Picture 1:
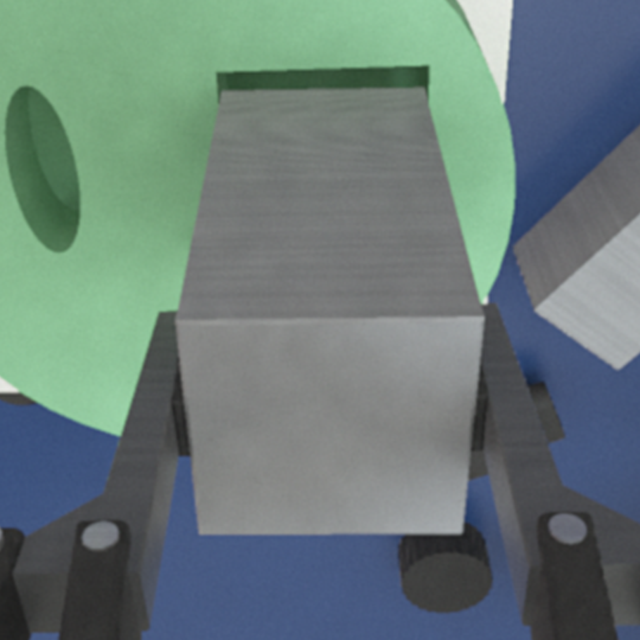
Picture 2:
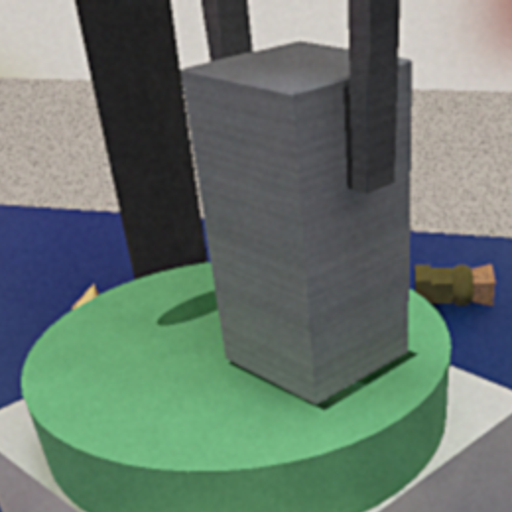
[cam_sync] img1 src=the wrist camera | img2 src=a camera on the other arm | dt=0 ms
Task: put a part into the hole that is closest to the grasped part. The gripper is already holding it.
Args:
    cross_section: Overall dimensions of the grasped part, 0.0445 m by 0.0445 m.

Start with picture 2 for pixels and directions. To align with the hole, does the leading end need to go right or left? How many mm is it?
right, 2 mm

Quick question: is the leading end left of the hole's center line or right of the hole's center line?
left

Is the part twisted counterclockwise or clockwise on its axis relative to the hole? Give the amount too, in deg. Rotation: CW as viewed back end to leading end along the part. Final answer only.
clockwise, 0.9°

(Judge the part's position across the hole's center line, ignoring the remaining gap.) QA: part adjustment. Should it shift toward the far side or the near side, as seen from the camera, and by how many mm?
Far side, 1 mm
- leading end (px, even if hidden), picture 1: (323, 179)
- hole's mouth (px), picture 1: (324, 165)
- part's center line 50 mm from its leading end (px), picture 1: (326, 299)
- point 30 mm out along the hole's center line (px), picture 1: (326, 229)
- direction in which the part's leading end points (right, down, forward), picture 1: [0.01, -0.55, 0.83]
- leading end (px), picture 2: (317, 356)
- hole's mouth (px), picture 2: (323, 358)
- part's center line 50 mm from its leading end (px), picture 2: (306, 208)
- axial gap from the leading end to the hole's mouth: 2 mm
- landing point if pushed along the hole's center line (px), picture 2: (317, 361)
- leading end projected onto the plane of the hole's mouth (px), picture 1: (323, 175)
